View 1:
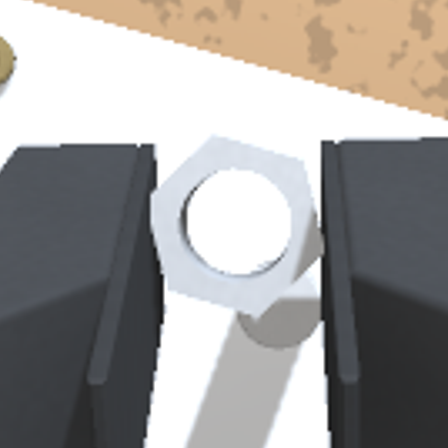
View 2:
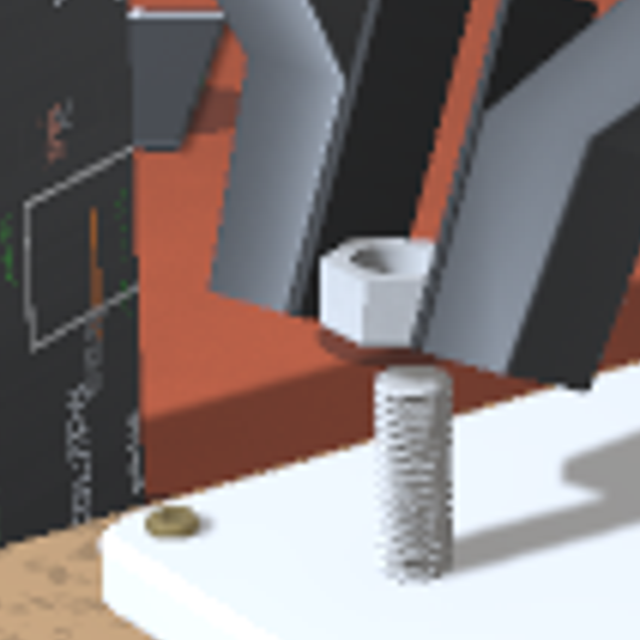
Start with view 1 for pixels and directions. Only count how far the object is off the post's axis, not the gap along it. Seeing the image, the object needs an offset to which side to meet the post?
The right

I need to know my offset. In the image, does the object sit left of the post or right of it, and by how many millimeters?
Left of it, 2.5 mm

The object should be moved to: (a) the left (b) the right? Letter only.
b

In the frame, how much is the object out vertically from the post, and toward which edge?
5.6 mm, toward the top edge
